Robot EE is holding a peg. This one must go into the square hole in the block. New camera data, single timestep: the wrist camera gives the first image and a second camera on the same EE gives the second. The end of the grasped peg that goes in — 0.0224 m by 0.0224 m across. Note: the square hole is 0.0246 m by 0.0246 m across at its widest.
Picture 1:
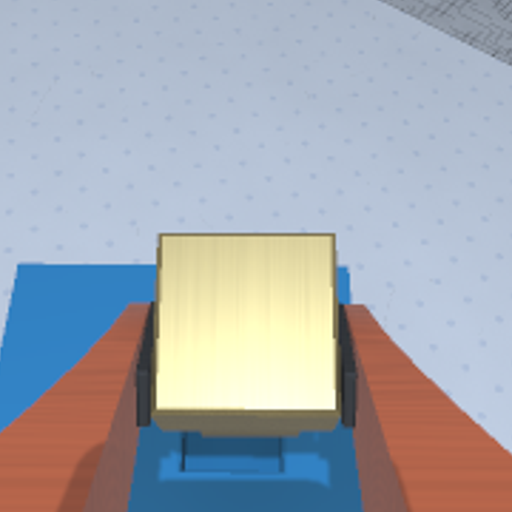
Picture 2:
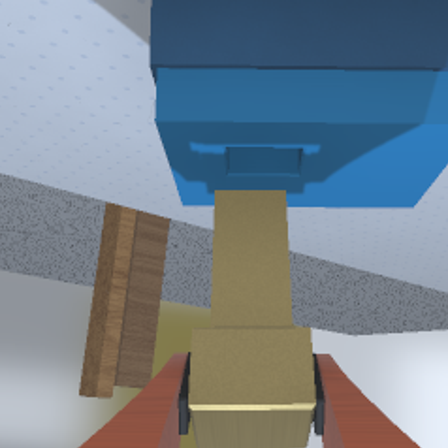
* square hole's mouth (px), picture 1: [232, 423]
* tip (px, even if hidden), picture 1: [250, 388]
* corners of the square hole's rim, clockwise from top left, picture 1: [185, 379], [281, 379], [282, 470], [180, 469]
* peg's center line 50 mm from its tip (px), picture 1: [248, 347]
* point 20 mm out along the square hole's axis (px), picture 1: [232, 381]
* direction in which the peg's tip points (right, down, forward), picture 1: [0.01, 0.38, 0.92]
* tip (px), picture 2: [250, 209]
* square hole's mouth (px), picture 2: [264, 162]
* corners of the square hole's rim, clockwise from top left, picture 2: [225, 147], [303, 148], [298, 175], [228, 175]
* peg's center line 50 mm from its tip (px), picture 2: [251, 346]
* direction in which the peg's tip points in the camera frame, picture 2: [-0.01, -0.82, 0.58]
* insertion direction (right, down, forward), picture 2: [0.01, -0.97, 0.25]
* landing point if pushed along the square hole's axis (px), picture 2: [250, 162]
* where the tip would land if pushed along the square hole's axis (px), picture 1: [250, 422]
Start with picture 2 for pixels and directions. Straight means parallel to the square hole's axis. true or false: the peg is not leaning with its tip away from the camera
false
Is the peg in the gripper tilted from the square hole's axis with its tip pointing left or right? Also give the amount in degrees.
left, 1°
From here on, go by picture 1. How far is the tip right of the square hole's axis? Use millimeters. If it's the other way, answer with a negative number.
4.4
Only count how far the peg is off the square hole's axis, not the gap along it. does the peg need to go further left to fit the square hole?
yes
